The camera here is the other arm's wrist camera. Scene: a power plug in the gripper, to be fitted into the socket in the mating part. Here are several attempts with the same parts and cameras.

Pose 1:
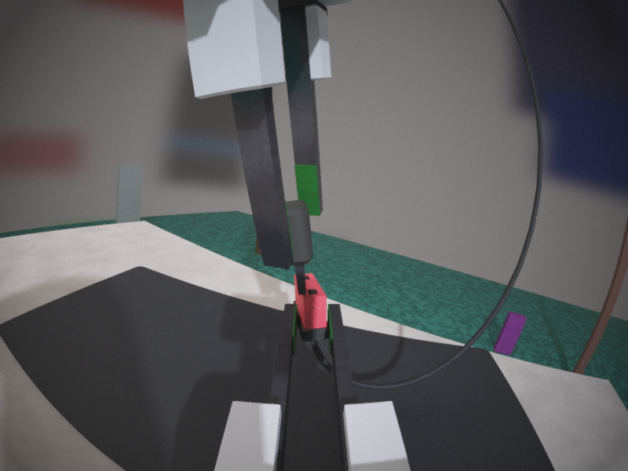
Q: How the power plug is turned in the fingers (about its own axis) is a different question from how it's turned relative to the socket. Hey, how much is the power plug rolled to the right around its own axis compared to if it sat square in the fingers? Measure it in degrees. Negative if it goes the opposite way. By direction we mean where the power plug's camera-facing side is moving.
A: +24
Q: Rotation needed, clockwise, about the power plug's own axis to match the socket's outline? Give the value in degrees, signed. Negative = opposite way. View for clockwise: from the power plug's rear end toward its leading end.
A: -8
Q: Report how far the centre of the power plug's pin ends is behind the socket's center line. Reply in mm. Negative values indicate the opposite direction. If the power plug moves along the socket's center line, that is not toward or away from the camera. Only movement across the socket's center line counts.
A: -4.3
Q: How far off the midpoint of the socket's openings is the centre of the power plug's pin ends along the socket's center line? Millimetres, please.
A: 2.4 mm

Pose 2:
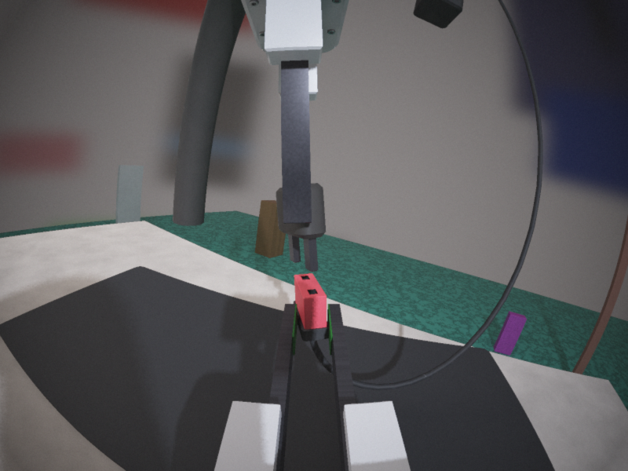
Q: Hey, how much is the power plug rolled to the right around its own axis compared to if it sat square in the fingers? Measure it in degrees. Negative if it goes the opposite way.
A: +24
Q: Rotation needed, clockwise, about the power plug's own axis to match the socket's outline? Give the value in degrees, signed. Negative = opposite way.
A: +14
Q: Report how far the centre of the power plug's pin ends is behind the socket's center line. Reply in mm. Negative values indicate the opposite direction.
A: -1.6
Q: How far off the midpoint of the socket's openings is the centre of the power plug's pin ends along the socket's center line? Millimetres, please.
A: 11.3 mm

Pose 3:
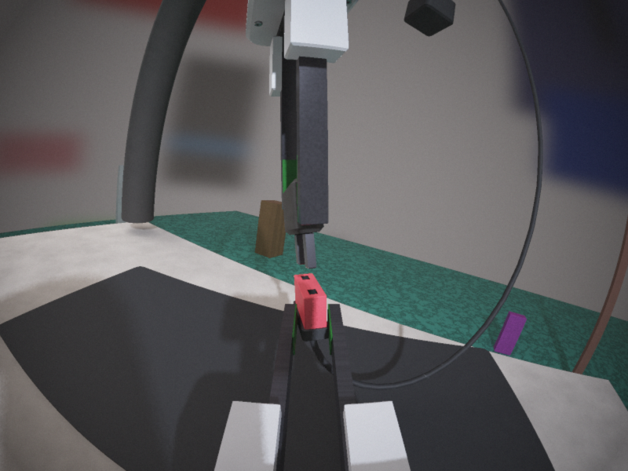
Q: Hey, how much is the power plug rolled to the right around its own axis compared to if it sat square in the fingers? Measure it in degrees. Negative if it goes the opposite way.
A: 0
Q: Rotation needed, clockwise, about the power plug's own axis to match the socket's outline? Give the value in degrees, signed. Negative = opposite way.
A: +4
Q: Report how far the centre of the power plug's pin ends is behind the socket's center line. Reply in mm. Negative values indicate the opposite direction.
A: -6.2
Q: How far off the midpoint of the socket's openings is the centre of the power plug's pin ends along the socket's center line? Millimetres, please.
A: 12.3 mm

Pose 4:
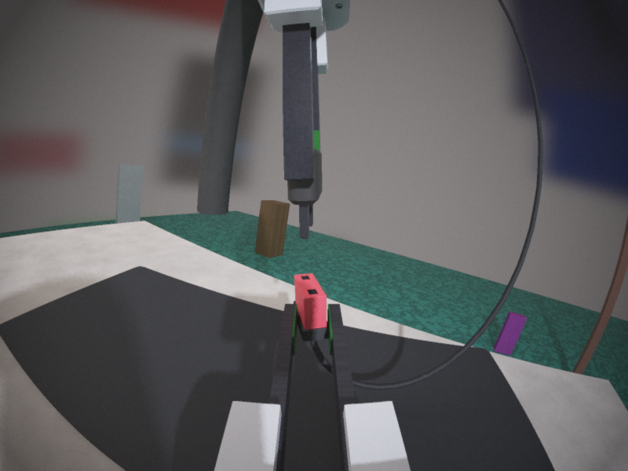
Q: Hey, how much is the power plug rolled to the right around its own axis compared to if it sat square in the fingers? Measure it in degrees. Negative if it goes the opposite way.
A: 0
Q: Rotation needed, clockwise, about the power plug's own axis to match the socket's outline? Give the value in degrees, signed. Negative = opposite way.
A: -16
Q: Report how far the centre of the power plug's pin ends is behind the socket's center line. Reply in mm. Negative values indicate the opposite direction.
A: 0.0
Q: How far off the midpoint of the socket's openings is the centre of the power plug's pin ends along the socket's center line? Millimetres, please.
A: 29.5 mm

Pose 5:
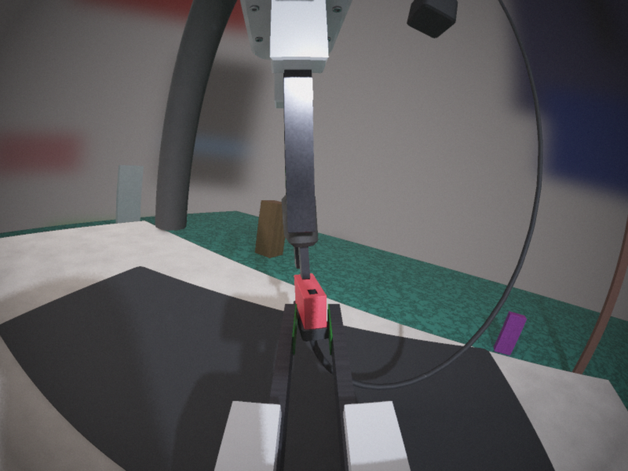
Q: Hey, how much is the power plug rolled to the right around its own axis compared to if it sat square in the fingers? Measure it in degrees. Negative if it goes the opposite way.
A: +5
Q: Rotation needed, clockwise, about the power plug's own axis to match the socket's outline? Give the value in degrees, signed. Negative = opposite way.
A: 0
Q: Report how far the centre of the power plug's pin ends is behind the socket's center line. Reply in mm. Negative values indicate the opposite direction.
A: -0.5
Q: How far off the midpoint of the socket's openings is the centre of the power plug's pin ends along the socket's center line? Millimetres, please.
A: 7.1 mm

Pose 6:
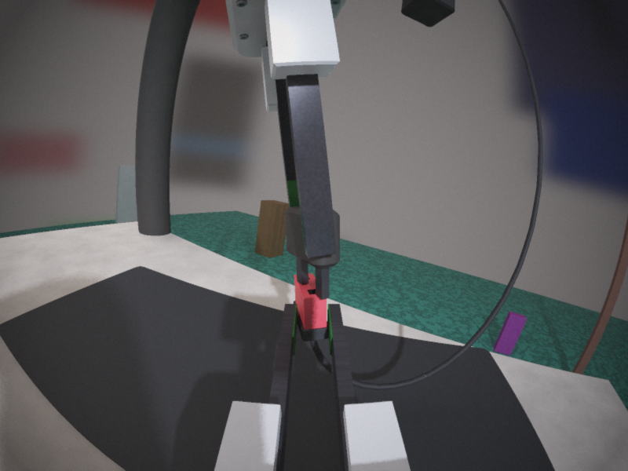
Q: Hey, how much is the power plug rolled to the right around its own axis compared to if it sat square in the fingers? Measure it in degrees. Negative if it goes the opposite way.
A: +16
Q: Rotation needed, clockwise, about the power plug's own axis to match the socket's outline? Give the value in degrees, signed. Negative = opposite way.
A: +16
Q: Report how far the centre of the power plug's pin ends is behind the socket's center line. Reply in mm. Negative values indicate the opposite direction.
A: -8.7
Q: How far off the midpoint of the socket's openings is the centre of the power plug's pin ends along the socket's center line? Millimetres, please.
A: 0.2 mm
